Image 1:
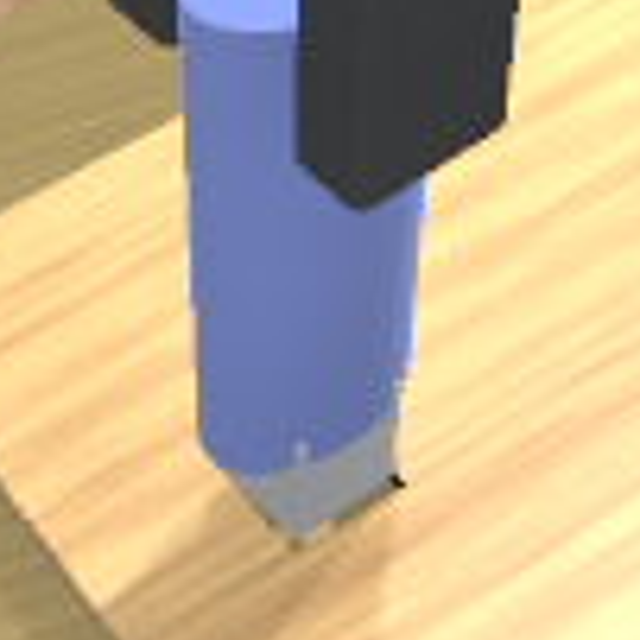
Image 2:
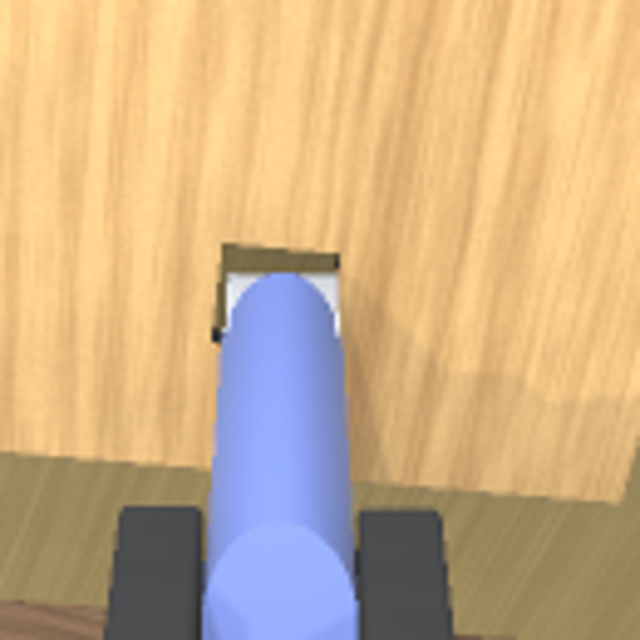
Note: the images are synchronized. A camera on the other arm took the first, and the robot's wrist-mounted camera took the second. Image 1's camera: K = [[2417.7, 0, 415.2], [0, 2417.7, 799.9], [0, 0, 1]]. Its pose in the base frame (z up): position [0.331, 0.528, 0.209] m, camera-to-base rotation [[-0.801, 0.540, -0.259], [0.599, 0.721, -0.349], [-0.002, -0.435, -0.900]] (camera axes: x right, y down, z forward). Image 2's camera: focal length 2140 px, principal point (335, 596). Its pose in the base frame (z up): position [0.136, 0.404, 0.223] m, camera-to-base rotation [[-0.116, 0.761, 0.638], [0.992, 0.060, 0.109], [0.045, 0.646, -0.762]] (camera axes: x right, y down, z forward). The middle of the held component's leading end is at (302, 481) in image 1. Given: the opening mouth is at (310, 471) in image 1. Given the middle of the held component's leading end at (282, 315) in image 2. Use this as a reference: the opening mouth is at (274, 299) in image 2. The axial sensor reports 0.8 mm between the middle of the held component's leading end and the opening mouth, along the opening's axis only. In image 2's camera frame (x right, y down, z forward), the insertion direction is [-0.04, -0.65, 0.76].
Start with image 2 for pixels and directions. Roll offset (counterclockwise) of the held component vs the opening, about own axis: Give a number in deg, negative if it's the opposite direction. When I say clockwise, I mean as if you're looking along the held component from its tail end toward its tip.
6
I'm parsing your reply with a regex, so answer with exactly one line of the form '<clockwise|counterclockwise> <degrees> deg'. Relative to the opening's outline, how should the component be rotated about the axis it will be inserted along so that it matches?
clockwise 6 deg
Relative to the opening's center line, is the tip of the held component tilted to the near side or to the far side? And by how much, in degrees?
Far side, 6°
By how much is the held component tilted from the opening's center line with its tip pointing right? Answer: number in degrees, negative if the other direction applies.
1
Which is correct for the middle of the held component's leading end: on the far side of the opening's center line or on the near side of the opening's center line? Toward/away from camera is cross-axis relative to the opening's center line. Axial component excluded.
Far side
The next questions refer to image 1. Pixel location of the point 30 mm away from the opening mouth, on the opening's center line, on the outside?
(295, 266)
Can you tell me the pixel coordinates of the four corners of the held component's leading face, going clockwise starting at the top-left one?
(227, 476), (308, 423), (377, 486), (297, 541)
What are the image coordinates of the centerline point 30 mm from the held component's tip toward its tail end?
(308, 251)
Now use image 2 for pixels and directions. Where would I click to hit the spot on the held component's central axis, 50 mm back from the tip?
(280, 564)
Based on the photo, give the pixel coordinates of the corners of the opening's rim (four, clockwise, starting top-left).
(222, 242), (340, 254), (324, 353), (210, 343)
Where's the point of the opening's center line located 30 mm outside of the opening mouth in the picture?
(281, 461)
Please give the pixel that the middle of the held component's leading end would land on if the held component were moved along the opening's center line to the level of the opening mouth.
(282, 311)
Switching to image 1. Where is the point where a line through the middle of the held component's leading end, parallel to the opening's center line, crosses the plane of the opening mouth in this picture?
(303, 486)
